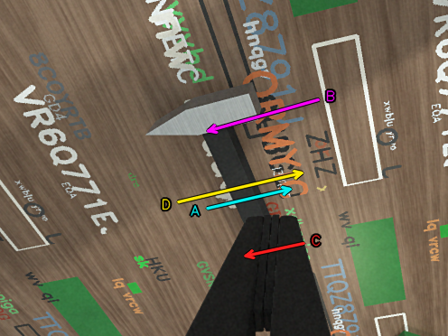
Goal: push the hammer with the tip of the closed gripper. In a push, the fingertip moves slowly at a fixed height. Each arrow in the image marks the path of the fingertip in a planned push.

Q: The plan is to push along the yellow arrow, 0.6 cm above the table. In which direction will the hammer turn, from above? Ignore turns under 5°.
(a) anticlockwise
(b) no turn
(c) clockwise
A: a
